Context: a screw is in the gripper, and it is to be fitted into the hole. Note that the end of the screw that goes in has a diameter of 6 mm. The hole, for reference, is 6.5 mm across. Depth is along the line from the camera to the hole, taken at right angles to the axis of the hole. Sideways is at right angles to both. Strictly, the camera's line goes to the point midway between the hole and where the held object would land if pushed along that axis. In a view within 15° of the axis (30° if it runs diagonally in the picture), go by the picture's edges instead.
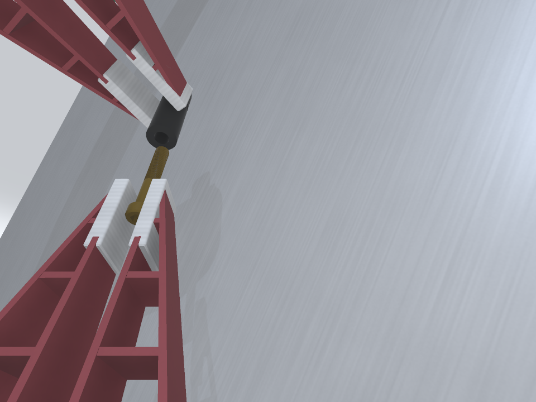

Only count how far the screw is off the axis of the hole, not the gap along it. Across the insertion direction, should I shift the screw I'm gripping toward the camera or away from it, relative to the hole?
I should shift it toward the camera.
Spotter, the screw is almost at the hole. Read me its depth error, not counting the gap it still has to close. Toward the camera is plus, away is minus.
-5 mm
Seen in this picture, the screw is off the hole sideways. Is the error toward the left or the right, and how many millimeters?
Toward the right, 2 mm
